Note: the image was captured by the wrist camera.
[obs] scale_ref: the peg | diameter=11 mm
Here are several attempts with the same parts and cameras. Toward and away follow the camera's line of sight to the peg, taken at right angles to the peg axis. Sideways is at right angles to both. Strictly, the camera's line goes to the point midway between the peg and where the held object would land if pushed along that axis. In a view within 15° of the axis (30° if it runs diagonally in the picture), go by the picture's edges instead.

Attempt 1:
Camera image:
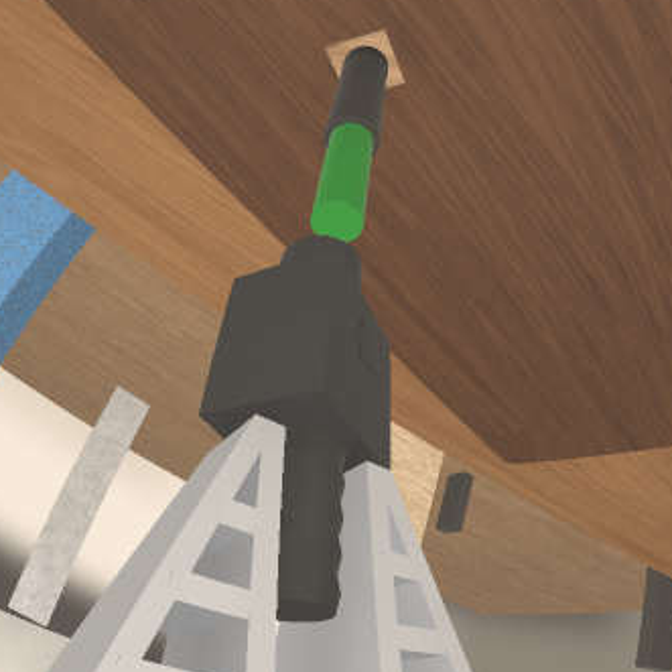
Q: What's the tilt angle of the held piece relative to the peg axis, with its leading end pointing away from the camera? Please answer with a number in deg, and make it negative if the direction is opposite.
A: 2

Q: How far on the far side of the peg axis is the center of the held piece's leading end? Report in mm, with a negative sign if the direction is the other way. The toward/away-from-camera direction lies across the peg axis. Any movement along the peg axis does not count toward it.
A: -1

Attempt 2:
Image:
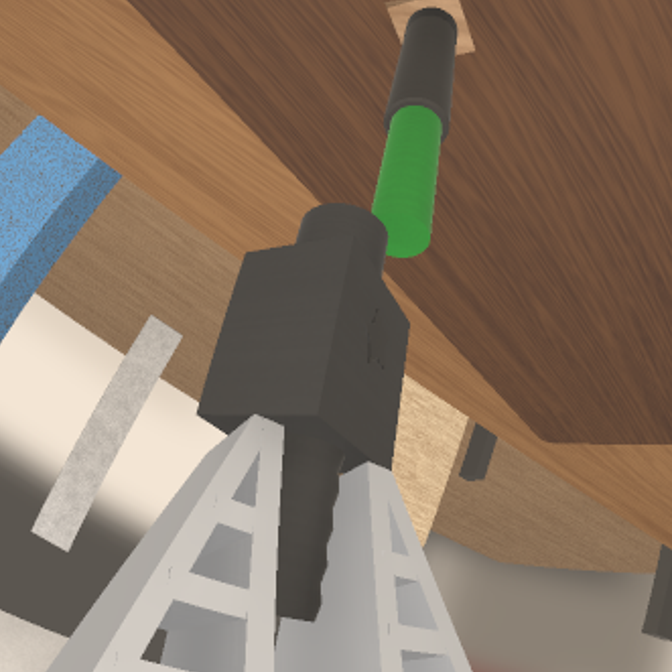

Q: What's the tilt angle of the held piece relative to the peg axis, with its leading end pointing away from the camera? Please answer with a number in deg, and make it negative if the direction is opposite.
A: -5

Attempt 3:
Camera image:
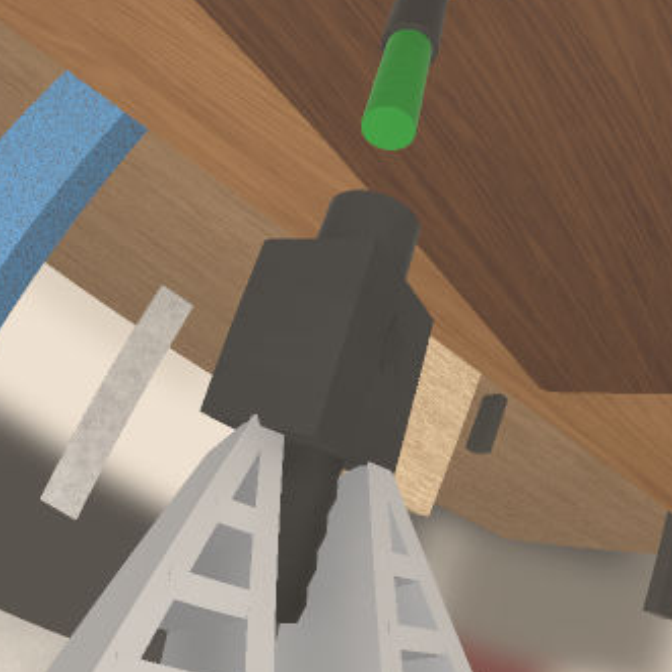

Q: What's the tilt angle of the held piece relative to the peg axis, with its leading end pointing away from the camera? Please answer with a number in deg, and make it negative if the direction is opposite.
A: -11

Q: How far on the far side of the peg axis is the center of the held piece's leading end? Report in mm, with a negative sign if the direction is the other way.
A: -3

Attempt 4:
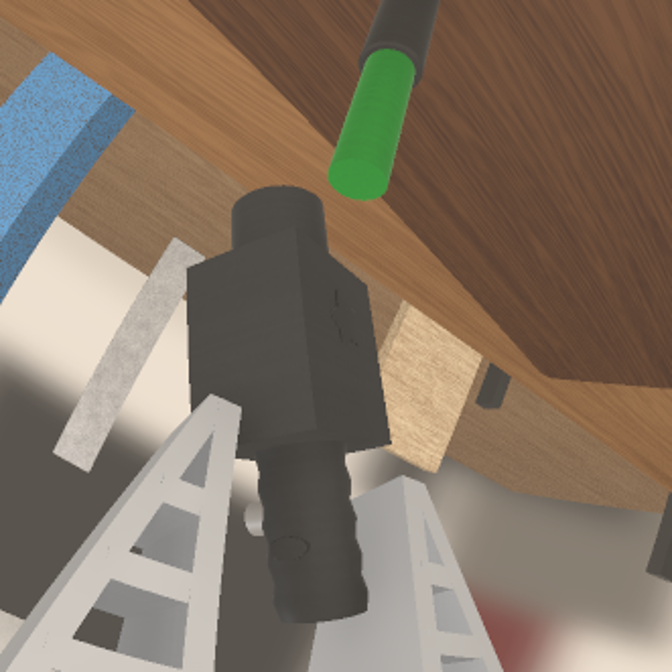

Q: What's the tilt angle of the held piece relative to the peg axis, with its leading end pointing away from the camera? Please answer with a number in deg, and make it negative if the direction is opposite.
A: -2

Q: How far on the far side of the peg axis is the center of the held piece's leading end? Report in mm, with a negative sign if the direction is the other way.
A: -1

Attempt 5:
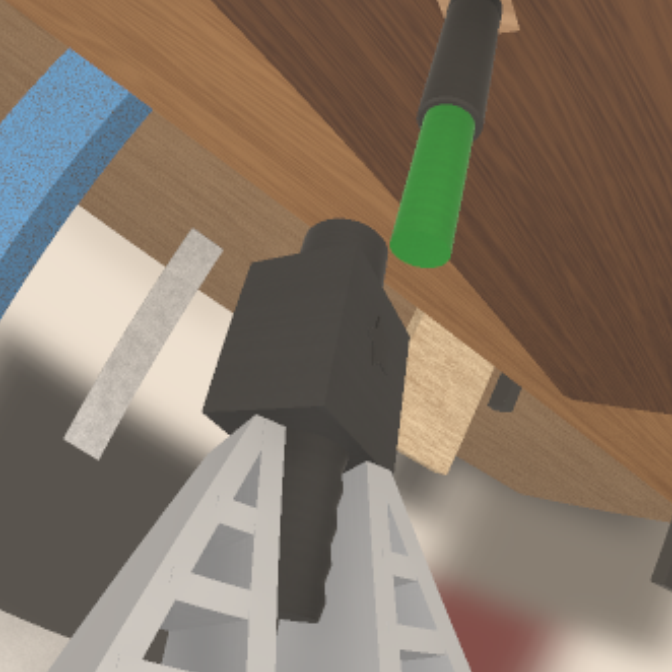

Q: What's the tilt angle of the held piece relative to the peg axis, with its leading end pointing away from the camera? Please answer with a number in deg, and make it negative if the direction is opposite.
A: 10

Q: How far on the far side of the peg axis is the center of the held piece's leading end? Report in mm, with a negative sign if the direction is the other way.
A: 3

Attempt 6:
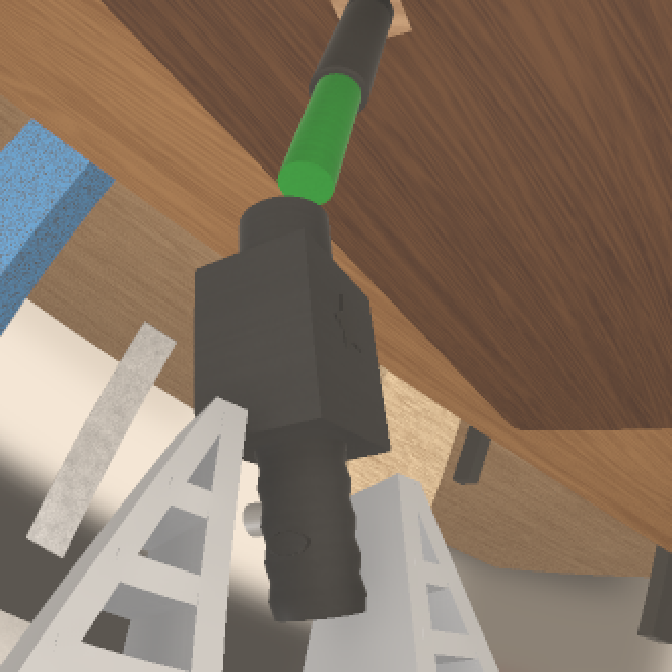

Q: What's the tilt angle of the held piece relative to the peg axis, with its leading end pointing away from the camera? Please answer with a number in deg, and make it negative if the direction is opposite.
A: -5

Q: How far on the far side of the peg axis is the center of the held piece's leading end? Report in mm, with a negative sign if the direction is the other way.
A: -2

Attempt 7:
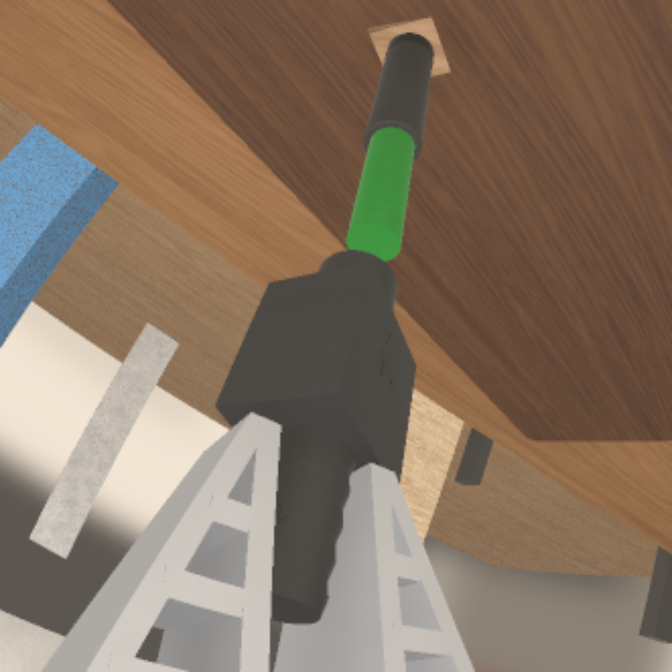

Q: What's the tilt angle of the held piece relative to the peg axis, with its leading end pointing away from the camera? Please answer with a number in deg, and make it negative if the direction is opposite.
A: 10

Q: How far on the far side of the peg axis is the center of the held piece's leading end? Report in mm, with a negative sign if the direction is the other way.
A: 0

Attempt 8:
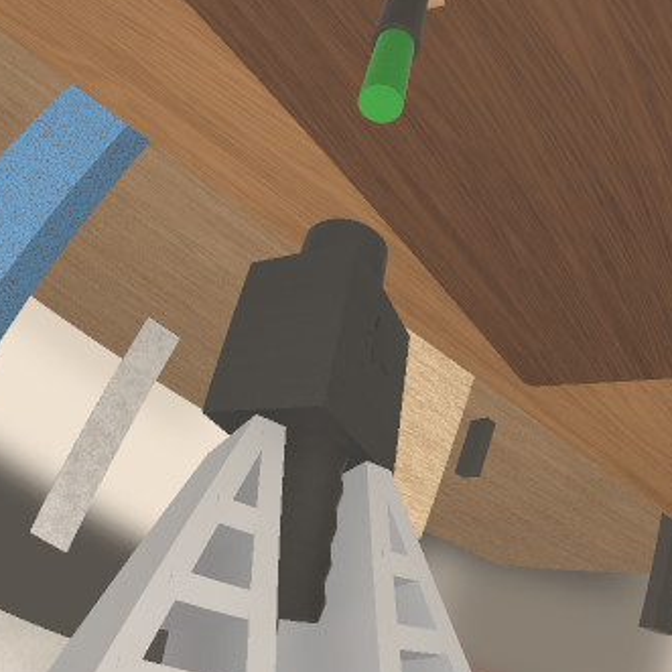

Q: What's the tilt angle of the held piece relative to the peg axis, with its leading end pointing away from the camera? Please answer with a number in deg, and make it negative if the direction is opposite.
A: 0

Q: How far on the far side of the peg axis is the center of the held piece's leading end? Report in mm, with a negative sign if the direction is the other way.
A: 0
